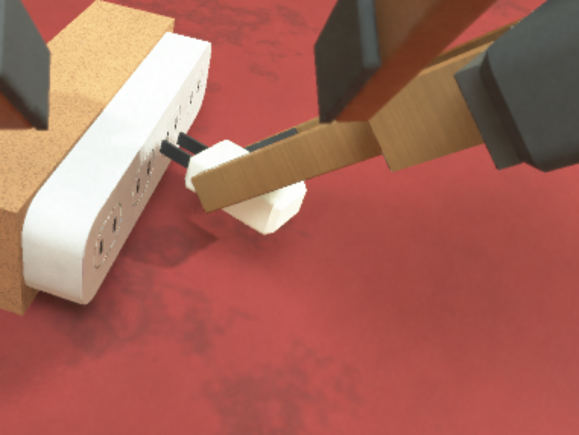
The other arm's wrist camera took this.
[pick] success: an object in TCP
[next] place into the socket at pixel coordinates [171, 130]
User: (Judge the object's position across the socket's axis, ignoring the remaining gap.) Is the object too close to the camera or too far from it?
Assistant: Too close

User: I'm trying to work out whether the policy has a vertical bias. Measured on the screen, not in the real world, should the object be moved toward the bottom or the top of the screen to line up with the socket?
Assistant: Top

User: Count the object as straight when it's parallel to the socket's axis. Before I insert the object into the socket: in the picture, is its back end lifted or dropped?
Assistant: Dropped

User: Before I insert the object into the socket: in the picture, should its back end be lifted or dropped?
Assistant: Lifted

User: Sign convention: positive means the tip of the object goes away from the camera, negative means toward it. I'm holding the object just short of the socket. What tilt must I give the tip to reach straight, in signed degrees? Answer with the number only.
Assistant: -15.8

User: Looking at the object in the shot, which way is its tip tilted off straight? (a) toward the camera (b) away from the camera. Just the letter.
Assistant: b

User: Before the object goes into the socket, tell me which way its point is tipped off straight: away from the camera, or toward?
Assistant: Away

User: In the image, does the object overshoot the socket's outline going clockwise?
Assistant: Yes.

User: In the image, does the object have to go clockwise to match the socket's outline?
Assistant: No.
